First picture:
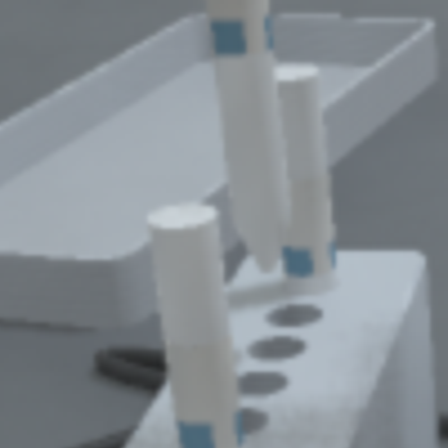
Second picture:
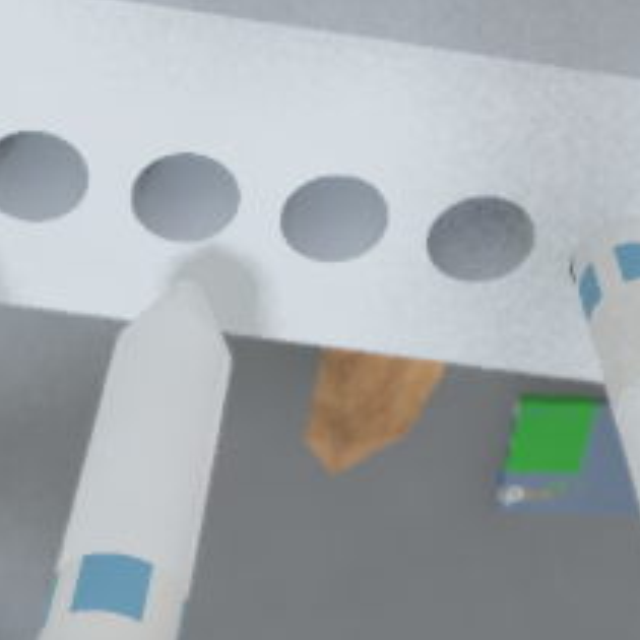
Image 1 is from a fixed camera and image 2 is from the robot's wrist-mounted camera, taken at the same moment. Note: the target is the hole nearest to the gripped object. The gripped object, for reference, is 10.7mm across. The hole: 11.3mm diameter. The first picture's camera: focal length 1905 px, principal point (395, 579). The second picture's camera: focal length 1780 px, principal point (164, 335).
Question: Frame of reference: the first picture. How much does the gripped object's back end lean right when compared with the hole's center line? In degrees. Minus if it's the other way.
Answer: 0

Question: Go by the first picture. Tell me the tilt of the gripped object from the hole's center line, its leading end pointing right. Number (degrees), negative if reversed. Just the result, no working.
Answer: 0

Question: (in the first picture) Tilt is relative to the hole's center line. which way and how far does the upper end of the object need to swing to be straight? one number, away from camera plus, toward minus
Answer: -9°

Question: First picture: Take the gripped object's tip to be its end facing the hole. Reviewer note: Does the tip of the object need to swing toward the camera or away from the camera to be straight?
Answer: The tip needs to swing 9° away from the camera.

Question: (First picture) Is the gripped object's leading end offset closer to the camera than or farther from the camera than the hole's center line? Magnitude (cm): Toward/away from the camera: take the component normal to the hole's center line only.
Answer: 0.01 cm closer
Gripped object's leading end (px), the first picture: (268, 270)
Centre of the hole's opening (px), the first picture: (276, 348)
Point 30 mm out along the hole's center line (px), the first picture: (259, 192)
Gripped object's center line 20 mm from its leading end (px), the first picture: (255, 159)
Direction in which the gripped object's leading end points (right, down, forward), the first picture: [0.09, 0.93, 0.37]
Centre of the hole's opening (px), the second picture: (185, 198)
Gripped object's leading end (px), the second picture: (187, 291)
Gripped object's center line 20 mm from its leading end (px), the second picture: (155, 436)
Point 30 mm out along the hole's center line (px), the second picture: (188, 394)
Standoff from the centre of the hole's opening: 1.53 cm
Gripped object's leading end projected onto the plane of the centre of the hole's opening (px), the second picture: (185, 198)
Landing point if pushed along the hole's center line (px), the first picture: (276, 348)
